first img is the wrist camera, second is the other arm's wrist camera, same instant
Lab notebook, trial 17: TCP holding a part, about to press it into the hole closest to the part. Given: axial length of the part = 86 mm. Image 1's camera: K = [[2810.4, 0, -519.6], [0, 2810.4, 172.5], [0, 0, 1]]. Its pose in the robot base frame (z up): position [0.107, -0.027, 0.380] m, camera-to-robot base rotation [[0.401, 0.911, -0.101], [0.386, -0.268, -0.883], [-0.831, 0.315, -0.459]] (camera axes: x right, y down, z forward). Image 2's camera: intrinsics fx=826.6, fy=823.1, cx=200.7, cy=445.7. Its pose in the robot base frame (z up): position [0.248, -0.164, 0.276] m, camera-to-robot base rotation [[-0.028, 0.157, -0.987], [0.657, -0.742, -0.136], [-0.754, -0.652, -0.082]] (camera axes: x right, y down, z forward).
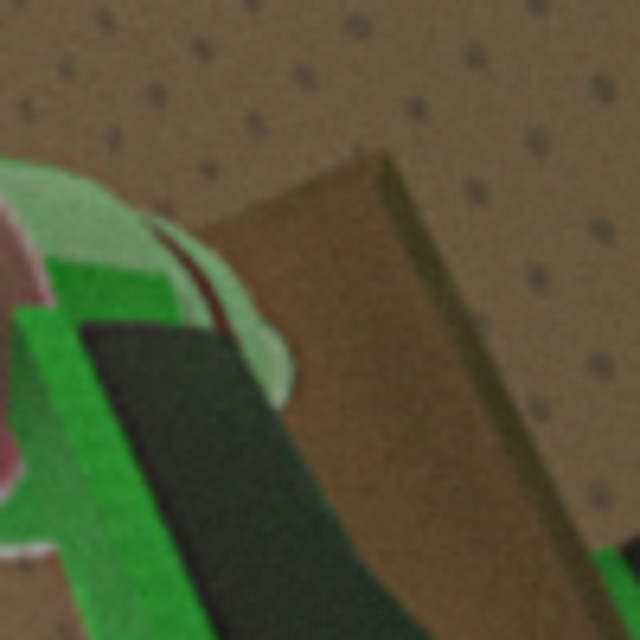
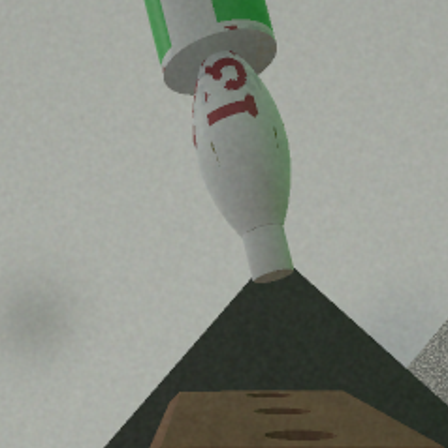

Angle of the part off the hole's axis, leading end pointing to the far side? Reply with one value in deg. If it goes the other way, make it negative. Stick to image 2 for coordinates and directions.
-11
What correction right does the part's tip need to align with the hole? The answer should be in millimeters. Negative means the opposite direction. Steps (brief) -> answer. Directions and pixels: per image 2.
Leading end at [273, 276], hole at [269, 395]
Gap along the axis ≈ 18.3 mm
Pushed straight in, it lands at [272, 394]
Its miss has a component of 3.2 px right
Scale that way ≈ 6.41 px/mm
Offset = 3.2 / 6.41 = 0.5 mm
Answer: -0.5
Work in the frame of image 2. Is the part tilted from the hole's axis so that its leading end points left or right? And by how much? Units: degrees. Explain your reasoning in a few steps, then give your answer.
Leading end at [273, 276]
30 mm back along its center line: [227, 92]
If it were straight, that would be at [275, 70]
The difference has a component of 49.2 px left
At about 6.59 px/mm, that's 49.2 / 6.59 = 7.5 mm
Its back end leans asin(7.5 / 30) = 14° that way, so its leading end points right
Answer: right, 14°
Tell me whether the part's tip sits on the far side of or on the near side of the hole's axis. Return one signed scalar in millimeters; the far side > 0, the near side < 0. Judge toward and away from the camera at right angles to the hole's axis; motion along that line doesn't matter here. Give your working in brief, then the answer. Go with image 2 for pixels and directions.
Leading end at [273, 276], hole at [269, 395]
Gap along the axis ≈ 18.3 mm
Pushed straight in, it lands at [272, 394]
Its miss has a component of 0.8 px to the far side
Scale that way ≈ 0.6 px/mm
Offset = 0.8 / 0.6 = 1.3 mm
Answer: +1.3
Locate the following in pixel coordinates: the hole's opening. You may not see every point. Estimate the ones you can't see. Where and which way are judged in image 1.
[235, 373]
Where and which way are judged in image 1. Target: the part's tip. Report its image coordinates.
[235, 372]
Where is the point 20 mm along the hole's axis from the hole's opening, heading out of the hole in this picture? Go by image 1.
[236, 400]
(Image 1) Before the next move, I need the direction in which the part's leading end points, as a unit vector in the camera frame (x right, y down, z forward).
[0.53, 0.08, 0.84]
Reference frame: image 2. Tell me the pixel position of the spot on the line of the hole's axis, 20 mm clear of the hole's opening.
[270, 264]
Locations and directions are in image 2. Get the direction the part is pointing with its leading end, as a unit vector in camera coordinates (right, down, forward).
[0.24, 0.97, -0.06]
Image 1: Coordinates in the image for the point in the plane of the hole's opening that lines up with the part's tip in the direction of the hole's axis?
[235, 350]
